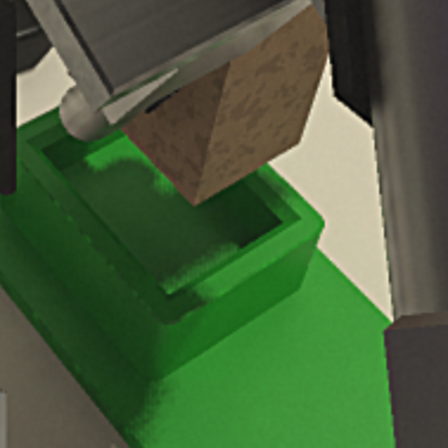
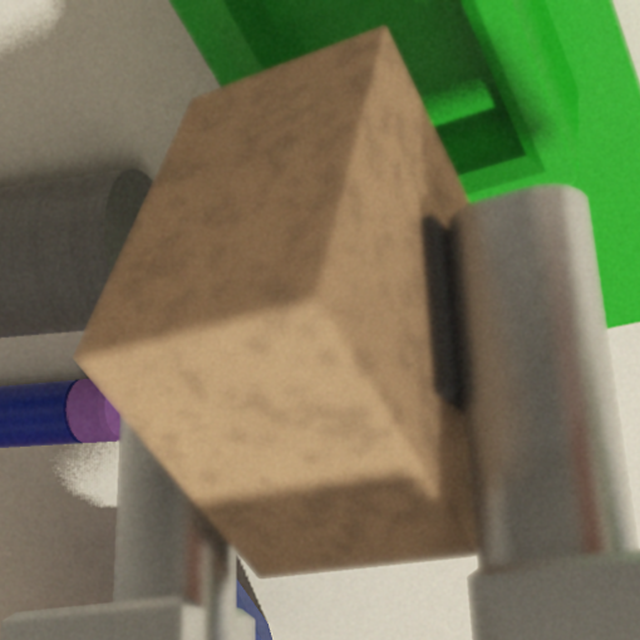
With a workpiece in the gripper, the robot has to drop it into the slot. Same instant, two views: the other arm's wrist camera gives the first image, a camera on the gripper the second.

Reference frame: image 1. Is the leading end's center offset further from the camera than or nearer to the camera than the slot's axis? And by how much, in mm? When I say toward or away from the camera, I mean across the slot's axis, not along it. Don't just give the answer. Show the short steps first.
Image 1: leading end at (180, 109), slot at (161, 178)
Image 2: leading end at (351, 183), slot at (372, 80)
Let g be the gap along the axis, d the offset away from image 1's camera, and s the offset to the right in image 1
s ≈ 0.7 mm
In image 1 it looks 12.2 mm out along the axis: 0.62 g + 0.79 d = 12.2
In image 2 it looks 11.6 mm out along the axis: 0.54 g - 0.82 d + 0.19 s = 11.6
Solving: g = 20.4 mm, d = -0.6 mm
Answer: nearer, 0.6 mm
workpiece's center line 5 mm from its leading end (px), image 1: (185, 90)
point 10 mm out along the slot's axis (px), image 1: (169, 144)
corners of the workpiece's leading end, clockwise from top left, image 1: (70, 75), (169, 25), (295, 144), (193, 205)
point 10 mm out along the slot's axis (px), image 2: (361, 125)
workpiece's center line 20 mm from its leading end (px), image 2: (321, 302)
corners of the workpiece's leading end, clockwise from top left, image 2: (197, 98), (383, 28), (496, 264), (326, 305)
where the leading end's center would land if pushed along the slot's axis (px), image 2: (375, 86)
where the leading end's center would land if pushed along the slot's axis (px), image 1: (164, 182)
